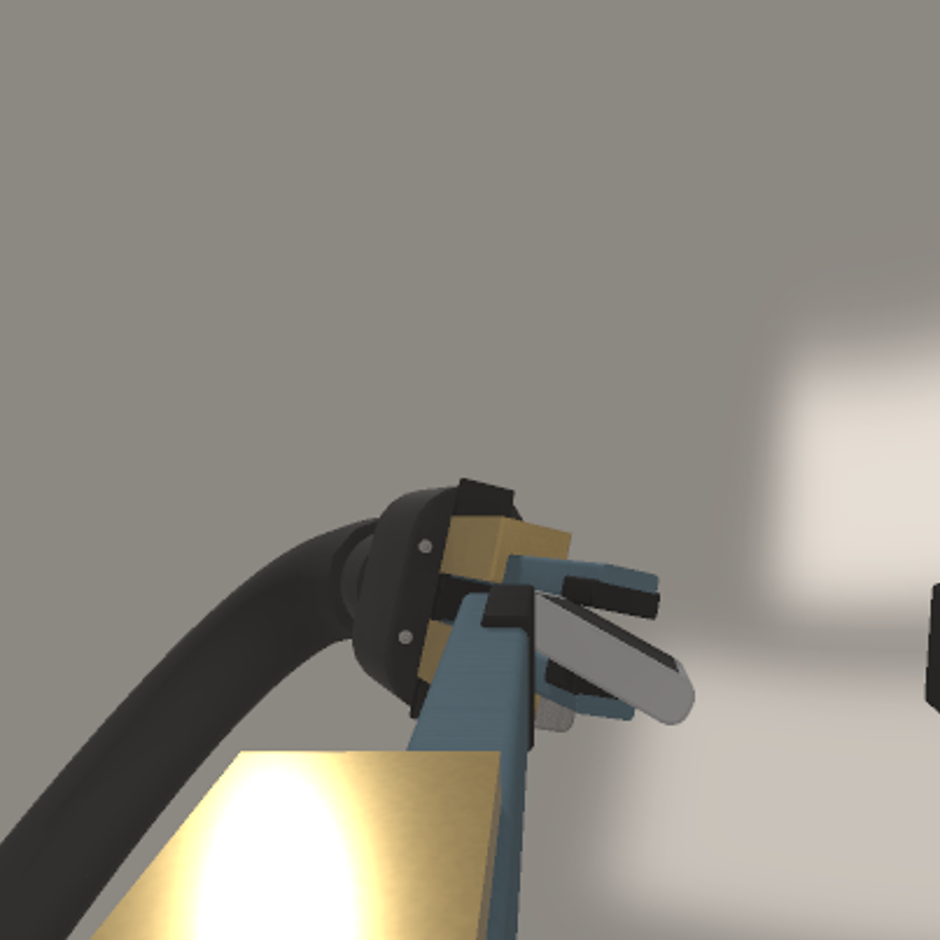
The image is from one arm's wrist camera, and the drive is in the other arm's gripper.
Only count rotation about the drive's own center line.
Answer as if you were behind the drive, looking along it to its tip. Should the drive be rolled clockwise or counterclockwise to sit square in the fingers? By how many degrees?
clockwise, 18°
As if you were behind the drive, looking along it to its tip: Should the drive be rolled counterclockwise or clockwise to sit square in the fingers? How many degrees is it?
clockwise, 18°
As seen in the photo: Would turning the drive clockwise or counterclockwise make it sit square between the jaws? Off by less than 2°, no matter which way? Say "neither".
counterclockwise
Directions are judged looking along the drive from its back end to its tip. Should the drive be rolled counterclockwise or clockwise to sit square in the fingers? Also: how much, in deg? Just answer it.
clockwise, 18°
